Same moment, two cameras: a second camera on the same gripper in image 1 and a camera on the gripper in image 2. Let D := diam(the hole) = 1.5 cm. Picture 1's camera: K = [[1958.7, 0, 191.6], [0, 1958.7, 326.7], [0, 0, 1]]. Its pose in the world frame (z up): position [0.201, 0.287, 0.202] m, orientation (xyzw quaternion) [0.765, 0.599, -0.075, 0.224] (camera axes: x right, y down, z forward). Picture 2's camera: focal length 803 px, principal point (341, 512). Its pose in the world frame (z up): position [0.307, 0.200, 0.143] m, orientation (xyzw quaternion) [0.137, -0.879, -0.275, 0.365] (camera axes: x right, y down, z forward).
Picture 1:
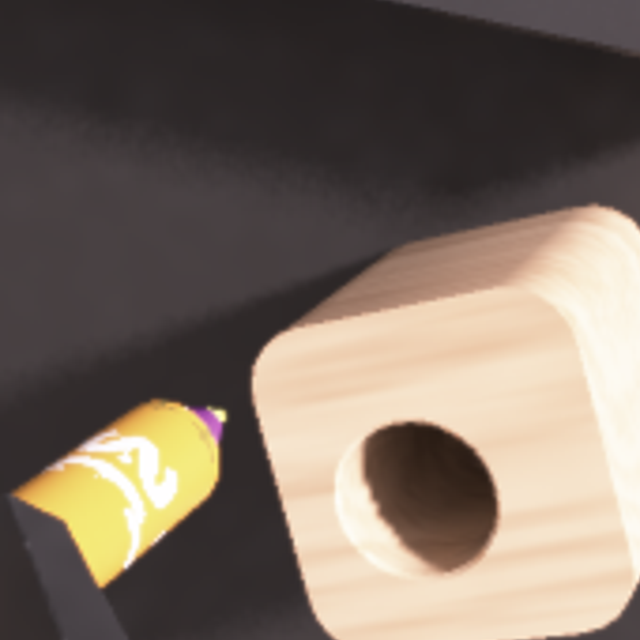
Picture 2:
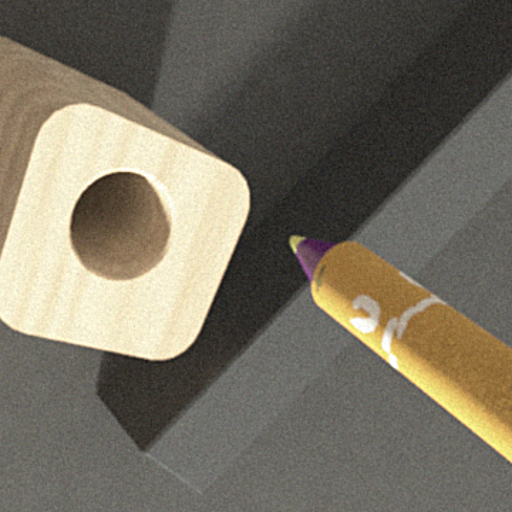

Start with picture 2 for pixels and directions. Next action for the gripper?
Move the held pen 13.2 mm down in the image and 11.8 mm closer to the camera. Then guide it straight in.
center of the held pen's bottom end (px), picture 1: (219, 414)
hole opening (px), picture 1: (416, 501)
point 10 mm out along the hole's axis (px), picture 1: (384, 538)
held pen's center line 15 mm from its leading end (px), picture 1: (150, 467)
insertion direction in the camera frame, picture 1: [0.38, -0.25, 0.89]
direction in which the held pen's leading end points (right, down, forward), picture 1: [0.37, -0.24, 0.90]
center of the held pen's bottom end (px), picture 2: (292, 239)
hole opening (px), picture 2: (124, 226)
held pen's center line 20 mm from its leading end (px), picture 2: (379, 304)
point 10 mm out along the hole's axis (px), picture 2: (154, 255)
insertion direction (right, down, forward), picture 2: [-0.57, -0.58, 0.58]
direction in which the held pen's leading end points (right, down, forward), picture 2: [-0.57, -0.59, 0.57]
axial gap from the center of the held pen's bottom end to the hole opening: 16.1 mm
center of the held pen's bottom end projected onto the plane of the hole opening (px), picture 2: (235, 197)
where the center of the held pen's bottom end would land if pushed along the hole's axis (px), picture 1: (282, 364)
